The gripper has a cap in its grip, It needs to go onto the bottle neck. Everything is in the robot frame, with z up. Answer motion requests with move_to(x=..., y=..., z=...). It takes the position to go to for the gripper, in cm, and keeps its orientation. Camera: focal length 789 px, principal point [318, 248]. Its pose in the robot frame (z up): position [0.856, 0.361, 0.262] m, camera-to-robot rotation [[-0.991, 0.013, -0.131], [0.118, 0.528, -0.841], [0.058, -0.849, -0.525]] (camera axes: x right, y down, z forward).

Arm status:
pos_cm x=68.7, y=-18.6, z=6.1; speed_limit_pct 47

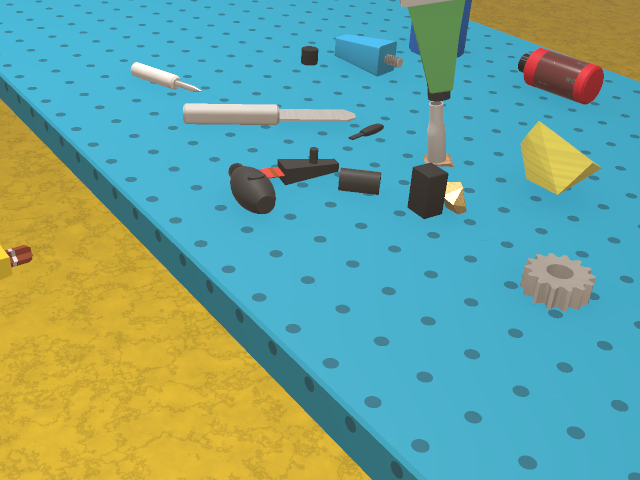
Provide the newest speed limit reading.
47%
